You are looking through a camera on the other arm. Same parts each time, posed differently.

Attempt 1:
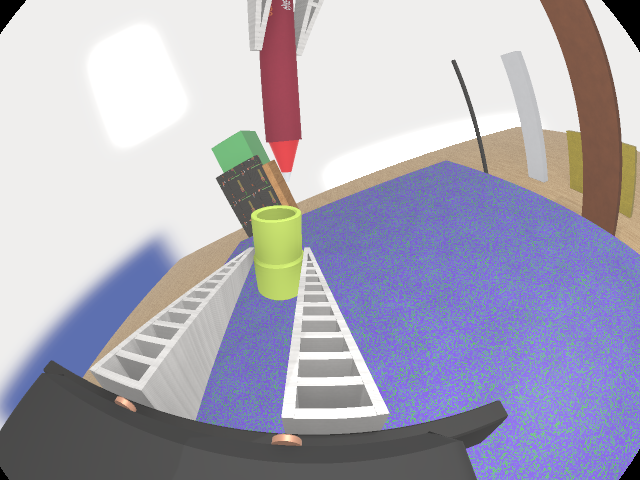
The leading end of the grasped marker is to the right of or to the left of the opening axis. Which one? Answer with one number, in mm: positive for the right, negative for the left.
6.7
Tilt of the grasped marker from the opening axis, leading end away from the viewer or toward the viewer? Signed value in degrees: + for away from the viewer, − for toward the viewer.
0
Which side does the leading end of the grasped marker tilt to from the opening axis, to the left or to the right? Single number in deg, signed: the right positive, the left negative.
3
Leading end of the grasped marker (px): (287, 181)
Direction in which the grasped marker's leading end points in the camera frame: [0.06, 0.88, 0.48]

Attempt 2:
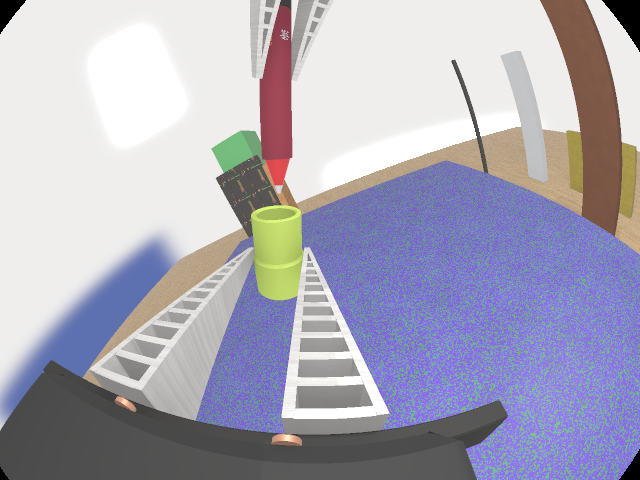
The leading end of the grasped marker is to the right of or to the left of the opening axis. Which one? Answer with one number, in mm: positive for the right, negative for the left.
2.3
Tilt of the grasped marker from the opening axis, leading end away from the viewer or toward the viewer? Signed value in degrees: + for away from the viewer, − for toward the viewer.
0
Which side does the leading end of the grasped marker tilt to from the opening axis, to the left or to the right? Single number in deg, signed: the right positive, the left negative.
0
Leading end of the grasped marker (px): (279, 193)
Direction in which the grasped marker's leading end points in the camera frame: [0.01, 0.88, 0.47]
